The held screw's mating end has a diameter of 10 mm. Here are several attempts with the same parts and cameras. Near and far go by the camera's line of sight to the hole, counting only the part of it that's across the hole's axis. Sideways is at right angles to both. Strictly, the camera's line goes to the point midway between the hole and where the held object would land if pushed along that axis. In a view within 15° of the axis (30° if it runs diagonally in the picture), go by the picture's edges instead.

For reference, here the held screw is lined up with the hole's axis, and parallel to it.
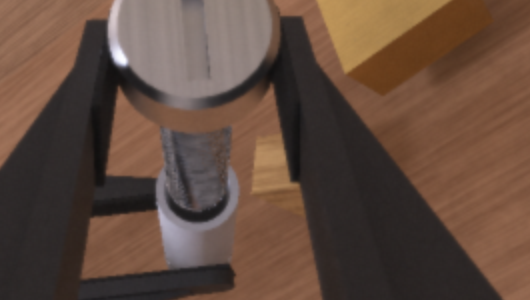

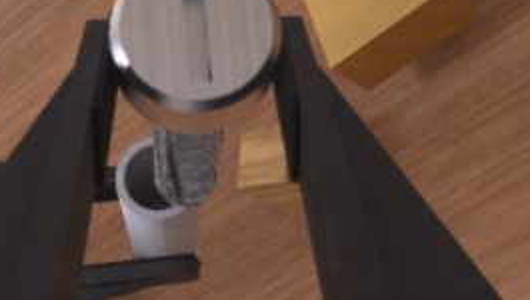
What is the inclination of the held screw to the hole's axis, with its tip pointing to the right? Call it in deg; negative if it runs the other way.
-2
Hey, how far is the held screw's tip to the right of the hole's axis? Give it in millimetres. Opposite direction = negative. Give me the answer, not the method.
4
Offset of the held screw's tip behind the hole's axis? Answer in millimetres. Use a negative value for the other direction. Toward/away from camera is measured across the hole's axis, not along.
-1
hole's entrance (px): (157, 177)
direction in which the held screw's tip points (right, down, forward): [-0.01, 0.42, 0.91]

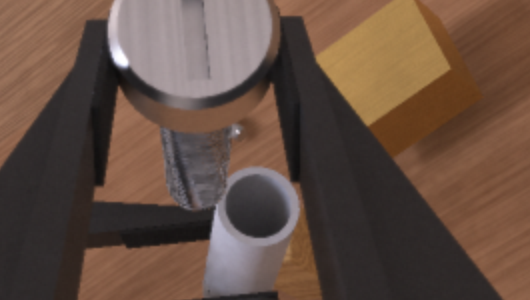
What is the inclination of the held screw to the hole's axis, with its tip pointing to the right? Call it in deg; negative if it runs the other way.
2
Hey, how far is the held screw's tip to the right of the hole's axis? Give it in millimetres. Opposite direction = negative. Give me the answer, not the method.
-10
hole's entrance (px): (258, 205)
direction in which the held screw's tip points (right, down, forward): [0.02, 0.43, 0.90]

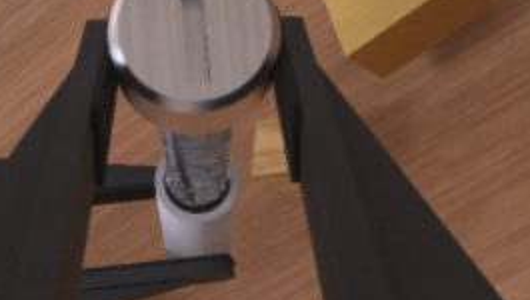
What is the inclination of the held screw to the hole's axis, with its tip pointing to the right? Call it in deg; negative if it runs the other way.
0
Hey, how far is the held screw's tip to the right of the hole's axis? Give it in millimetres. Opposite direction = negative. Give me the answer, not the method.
0
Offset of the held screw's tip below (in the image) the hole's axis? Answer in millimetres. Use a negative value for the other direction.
0
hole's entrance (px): (197, 180)
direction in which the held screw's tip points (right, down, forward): [0.02, 0.42, 0.91]

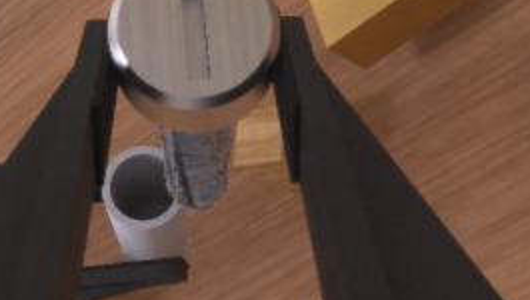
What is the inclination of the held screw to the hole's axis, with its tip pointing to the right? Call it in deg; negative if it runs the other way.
0
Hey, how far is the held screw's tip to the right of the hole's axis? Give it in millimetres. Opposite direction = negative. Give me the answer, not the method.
9
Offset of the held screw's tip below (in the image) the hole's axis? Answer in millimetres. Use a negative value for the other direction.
0
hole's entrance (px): (143, 187)
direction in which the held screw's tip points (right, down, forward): [0.02, 0.43, 0.90]

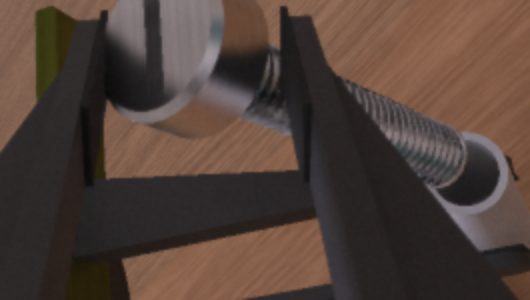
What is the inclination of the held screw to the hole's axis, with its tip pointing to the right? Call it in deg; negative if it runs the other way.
19
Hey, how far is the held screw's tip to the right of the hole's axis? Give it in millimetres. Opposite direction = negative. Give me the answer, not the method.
-2
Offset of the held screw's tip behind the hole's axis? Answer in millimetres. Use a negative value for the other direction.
-1
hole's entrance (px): (464, 172)
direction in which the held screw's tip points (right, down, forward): [0.67, 0.32, 0.68]

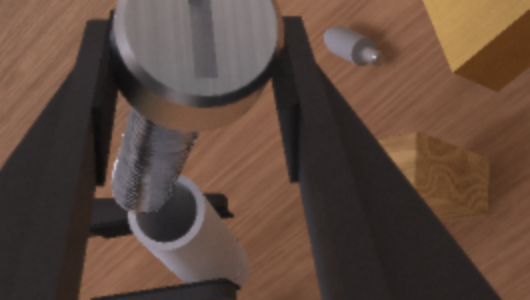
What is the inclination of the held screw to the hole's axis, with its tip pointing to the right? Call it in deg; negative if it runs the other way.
-20
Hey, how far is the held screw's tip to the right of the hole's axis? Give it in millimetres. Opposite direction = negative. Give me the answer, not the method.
0
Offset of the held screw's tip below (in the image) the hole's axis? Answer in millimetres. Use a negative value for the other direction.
0
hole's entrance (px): (166, 210)
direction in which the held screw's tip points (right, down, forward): [-0.14, 0.44, 0.89]

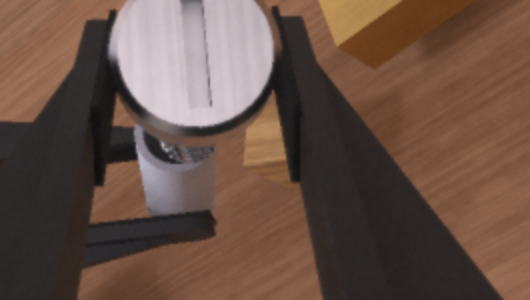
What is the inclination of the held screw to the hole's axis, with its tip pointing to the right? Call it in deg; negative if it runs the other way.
-1
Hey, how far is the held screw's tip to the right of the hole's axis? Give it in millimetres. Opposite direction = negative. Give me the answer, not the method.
2
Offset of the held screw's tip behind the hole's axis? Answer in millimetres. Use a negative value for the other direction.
-1
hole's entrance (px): (175, 131)
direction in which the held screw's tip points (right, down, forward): [0.00, 0.28, 0.96]
